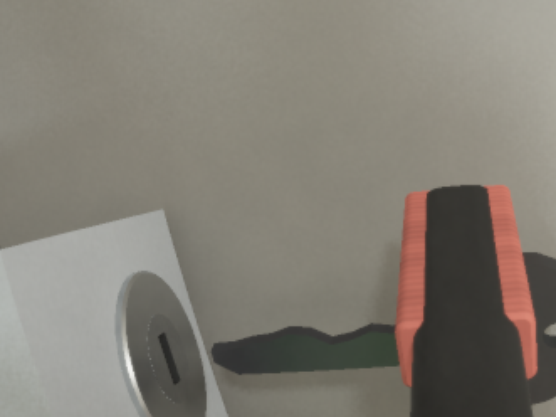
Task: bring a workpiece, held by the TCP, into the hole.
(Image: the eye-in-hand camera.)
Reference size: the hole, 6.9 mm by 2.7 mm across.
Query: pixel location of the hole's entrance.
(169, 358)

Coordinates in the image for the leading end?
(214, 352)

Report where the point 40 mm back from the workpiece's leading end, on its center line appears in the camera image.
(508, 333)

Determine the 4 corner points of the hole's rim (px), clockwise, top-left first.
(157, 336), (164, 331), (180, 380), (174, 385)

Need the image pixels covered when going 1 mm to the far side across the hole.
2.9

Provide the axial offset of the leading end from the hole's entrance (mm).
5.1 mm

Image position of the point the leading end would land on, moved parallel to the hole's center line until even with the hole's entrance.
(181, 360)

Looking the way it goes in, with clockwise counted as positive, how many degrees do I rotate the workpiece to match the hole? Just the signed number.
+21

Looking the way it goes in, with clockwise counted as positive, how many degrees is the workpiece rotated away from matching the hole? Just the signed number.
-21

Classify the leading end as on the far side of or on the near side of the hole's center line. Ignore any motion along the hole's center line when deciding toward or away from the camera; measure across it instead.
Far side

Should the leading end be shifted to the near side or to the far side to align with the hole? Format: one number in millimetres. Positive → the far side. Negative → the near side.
-4.0

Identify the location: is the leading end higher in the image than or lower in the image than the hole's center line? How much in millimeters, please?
Lower, 0.7 mm

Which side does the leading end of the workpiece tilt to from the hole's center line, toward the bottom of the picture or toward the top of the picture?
Up

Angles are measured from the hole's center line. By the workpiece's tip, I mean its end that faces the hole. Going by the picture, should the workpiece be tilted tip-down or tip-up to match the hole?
tip-down
